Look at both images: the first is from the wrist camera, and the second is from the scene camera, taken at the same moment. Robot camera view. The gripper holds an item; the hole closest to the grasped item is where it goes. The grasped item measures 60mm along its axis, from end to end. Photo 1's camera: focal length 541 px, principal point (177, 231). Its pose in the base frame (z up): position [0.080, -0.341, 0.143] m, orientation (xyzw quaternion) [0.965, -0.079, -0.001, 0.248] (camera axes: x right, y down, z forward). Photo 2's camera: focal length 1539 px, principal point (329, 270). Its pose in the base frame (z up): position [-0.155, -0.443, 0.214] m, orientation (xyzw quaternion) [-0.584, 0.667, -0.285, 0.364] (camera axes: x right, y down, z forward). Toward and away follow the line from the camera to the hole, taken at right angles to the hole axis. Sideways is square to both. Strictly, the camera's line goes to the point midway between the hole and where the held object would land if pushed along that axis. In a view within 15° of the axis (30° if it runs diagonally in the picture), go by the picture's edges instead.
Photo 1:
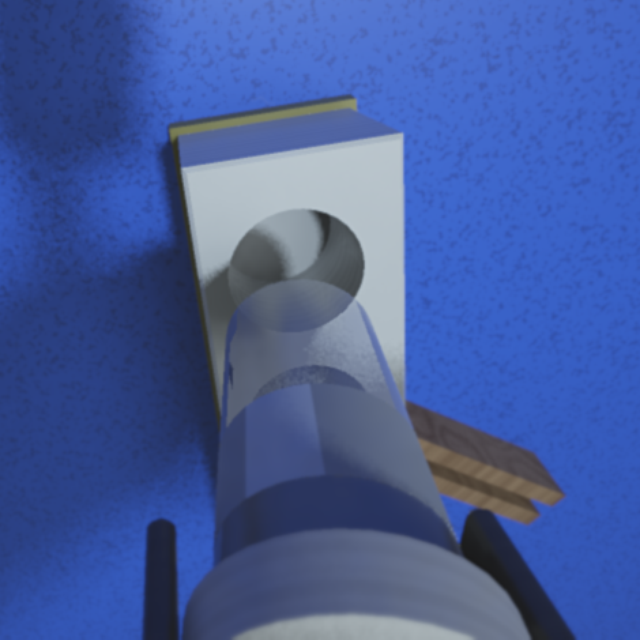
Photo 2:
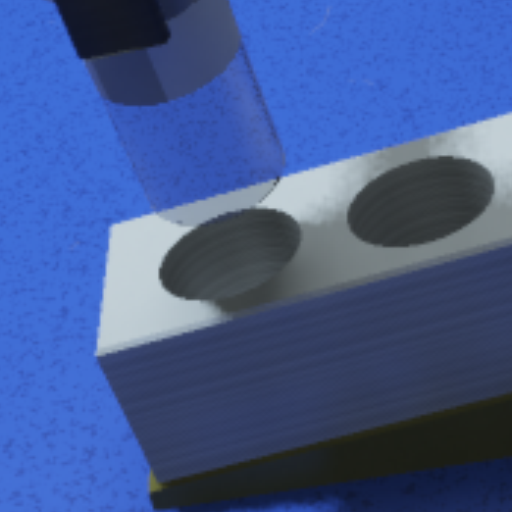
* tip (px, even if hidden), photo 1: (298, 340)
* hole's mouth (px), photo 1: (296, 273)
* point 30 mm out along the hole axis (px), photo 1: (336, 350)
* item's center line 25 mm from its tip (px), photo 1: (313, 438)
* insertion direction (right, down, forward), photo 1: [-0.02, -0.36, 0.93]
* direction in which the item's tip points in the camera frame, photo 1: [0.11, -0.39, 0.91]
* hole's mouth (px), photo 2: (229, 252)
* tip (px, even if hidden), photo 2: (217, 179)
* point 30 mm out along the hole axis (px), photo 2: (179, 128)
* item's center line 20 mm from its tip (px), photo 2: (184, 98)
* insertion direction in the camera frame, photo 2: [0.28, 0.78, 0.56]
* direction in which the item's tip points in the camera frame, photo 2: [0.26, 0.70, 0.67]
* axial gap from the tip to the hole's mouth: 19.5 mm
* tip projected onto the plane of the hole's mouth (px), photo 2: (249, 259)
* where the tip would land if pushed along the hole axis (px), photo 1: (278, 292)
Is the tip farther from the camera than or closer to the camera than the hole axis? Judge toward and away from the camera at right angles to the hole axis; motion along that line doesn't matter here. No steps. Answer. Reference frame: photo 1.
farther
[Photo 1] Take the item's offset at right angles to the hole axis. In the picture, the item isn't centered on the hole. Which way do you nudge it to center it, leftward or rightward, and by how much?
Rightward, 5.3 mm
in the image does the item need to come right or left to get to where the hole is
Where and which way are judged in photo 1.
right
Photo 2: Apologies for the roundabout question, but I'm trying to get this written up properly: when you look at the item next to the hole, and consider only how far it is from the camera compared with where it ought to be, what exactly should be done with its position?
Move it farther from the camera
